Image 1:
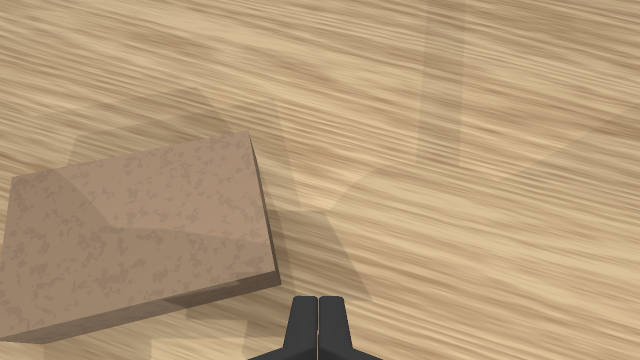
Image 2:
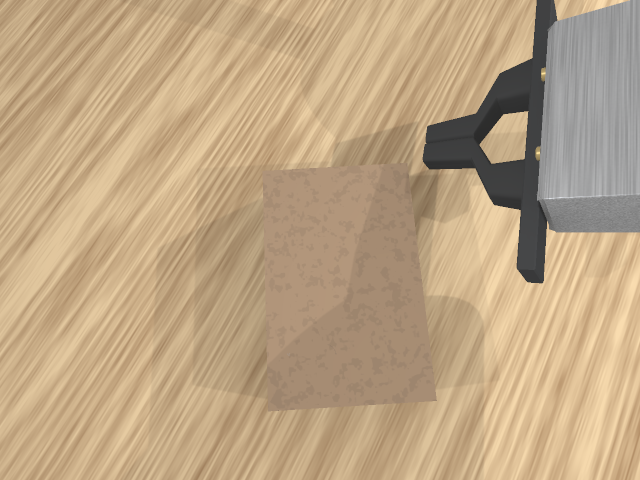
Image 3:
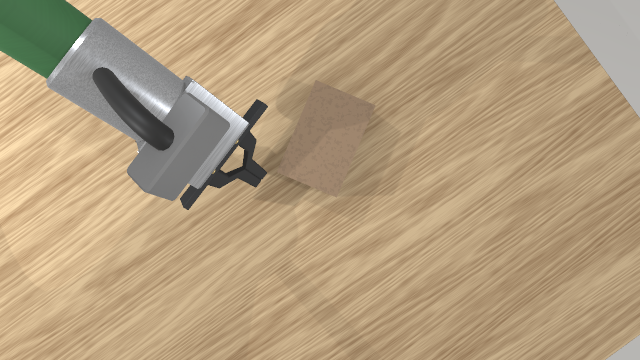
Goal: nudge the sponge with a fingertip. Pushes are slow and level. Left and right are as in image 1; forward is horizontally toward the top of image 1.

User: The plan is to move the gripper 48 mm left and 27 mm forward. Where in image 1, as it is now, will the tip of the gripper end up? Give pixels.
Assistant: (202, 237)

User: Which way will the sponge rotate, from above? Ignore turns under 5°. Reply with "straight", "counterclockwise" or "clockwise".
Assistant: counterclockwise

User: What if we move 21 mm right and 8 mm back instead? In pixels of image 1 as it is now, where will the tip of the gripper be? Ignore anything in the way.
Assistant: (373, 327)

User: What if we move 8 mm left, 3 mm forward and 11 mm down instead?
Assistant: (298, 303)

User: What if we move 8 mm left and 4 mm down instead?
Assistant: (296, 307)

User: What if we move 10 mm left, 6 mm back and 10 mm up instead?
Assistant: (289, 320)
